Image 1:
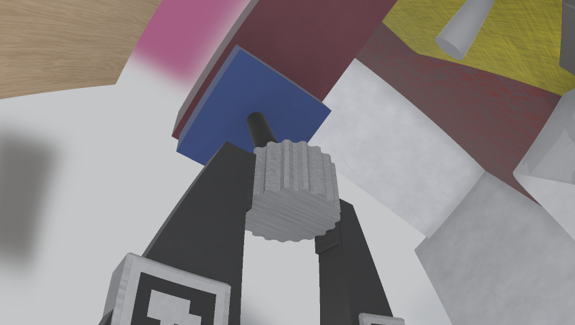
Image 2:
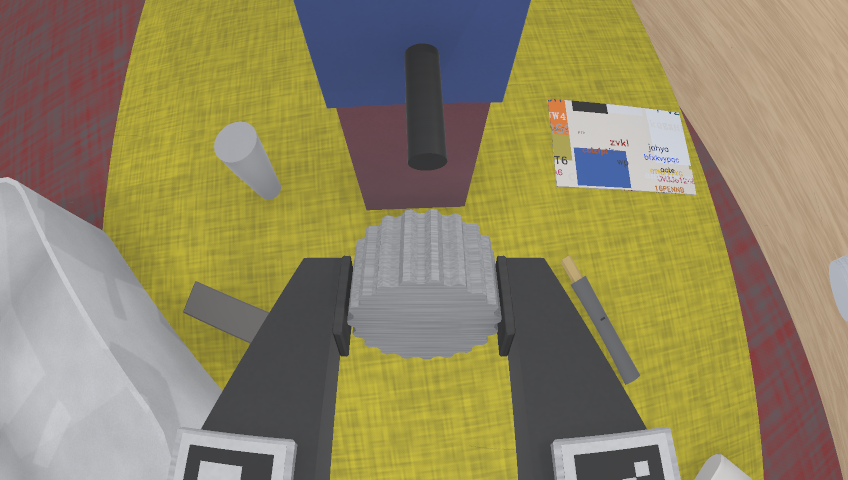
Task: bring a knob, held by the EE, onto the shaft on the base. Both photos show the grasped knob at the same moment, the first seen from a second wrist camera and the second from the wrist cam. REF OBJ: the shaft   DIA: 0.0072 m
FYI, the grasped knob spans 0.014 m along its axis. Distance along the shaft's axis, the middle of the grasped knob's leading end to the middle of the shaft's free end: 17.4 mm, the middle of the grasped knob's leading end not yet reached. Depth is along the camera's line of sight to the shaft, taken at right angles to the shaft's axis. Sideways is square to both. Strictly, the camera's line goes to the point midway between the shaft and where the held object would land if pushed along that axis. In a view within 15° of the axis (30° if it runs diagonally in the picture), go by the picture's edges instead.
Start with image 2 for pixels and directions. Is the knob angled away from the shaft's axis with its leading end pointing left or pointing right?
right

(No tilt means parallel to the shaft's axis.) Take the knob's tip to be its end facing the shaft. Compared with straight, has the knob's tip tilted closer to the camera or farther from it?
Farther from the camera.

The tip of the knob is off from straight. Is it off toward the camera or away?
away

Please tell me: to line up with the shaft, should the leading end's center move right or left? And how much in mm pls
1.4 mm right

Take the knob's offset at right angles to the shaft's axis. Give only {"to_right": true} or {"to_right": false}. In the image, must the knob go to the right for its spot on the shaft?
{"to_right": true}

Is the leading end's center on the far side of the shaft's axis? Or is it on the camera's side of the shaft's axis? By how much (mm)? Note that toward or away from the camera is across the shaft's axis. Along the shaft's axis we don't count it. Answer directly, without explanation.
2.0 mm to the far side

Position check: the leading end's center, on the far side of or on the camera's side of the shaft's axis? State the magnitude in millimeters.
2.0 mm to the far side
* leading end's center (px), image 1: [288, 173]
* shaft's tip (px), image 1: [267, 148]
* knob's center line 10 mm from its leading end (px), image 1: [288, 205]
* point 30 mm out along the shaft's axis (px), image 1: [290, 205]
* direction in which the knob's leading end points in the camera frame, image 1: [0.00, -0.75, 0.66]
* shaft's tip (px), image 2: [427, 162]
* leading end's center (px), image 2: [424, 258]
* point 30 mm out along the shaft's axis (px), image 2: [435, 328]
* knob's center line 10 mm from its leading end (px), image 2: [424, 306]
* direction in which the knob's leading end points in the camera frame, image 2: [0.00, -0.75, 0.66]
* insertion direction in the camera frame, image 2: [-0.04, -0.96, 0.29]
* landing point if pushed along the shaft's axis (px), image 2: [420, 167]
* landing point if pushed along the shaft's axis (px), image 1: [275, 145]
